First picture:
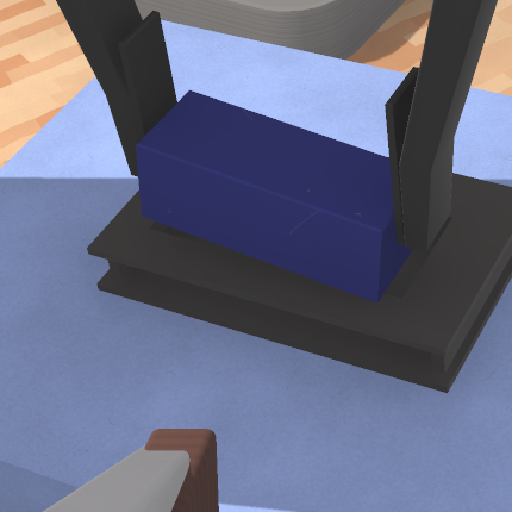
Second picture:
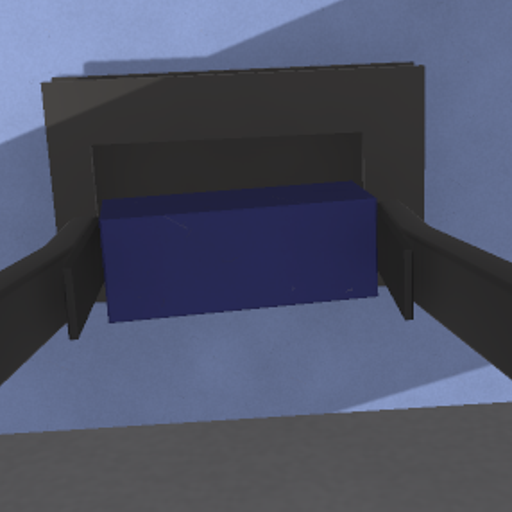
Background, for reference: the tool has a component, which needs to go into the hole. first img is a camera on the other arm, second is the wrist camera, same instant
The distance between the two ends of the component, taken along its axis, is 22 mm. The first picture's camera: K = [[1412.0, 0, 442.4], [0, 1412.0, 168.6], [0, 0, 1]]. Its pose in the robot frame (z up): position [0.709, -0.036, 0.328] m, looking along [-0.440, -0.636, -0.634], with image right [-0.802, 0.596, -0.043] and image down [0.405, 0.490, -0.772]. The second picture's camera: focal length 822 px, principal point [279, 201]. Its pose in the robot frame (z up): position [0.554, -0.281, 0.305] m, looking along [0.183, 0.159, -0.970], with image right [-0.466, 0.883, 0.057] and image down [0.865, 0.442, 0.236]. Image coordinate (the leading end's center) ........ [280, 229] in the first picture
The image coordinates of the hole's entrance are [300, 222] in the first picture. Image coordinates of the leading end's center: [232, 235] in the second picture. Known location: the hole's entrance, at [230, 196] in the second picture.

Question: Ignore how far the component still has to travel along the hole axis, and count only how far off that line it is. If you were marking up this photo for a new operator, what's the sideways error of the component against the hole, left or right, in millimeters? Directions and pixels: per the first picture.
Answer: Left, 4.7 mm

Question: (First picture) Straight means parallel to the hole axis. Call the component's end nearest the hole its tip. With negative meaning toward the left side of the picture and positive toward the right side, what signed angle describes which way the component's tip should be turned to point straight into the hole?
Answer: +6.4°

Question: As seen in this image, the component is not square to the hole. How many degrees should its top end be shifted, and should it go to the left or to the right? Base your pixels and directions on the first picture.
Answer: 6.4 degrees, to the left

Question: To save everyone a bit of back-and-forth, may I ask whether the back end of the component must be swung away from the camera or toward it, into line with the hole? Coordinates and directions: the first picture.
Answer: Away

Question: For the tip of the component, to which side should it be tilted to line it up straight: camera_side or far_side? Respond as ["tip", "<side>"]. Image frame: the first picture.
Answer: ["tip", "camera_side"]

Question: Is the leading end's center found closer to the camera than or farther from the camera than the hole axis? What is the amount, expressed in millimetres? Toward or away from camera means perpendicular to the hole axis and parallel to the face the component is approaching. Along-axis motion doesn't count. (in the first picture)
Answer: 6.9 mm closer

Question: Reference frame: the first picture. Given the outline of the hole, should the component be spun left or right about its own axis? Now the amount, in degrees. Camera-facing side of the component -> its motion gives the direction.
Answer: 0.0 degrees
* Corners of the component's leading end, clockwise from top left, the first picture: [193, 162], [416, 241], [376, 302], [144, 217]
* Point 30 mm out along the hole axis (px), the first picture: [286, 121]
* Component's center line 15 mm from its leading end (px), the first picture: [280, 180]
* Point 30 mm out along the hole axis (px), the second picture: [230, 230]
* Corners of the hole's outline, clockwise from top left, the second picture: [90, 145], [363, 132], [365, 245], [100, 260]
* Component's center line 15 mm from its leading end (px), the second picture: [240, 252]
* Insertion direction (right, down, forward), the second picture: [-0.06, -0.24, 0.97]
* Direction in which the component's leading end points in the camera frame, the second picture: [-0.17, -0.21, 0.96]
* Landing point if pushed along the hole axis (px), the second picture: [232, 229]
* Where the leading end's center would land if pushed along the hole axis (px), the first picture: [283, 245]
